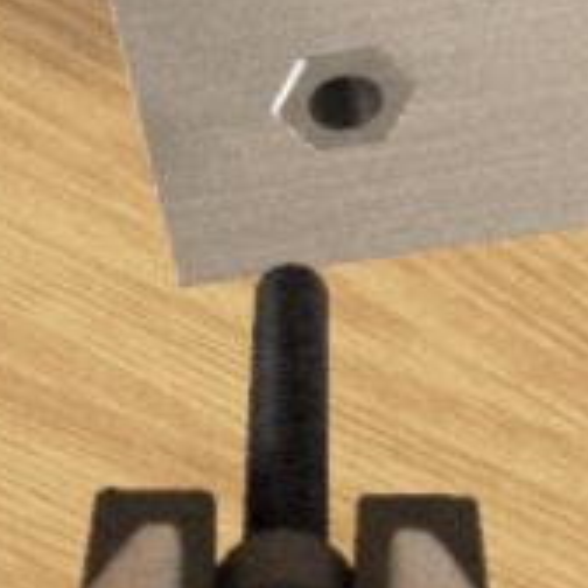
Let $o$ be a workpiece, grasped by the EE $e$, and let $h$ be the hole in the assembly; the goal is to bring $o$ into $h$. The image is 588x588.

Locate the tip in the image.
x=291, y=292

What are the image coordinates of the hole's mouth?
x=345, y=102

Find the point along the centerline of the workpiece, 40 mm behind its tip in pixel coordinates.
x=285, y=543

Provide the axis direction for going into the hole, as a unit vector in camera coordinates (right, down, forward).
[-0.08, -0.77, 0.63]

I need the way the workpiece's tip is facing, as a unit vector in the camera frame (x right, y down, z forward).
[0.04, -0.59, 0.81]

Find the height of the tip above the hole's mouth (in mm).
20.5 mm

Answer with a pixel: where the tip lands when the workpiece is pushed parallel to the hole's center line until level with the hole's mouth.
x=273, y=154

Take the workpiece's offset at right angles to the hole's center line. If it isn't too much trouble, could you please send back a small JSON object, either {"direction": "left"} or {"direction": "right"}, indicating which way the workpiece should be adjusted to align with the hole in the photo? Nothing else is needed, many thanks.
{"direction": "right"}

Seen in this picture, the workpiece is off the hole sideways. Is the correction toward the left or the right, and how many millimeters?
Toward the right, 8.7 mm

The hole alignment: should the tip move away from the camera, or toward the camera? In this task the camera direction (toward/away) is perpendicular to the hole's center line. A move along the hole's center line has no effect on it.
Toward

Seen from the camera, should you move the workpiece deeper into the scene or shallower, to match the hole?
Shallower

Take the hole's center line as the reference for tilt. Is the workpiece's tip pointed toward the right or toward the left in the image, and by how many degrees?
Toward the right, 4°

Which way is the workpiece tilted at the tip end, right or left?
Right

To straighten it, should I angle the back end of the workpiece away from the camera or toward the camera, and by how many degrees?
Away from the camera, 16 degrees
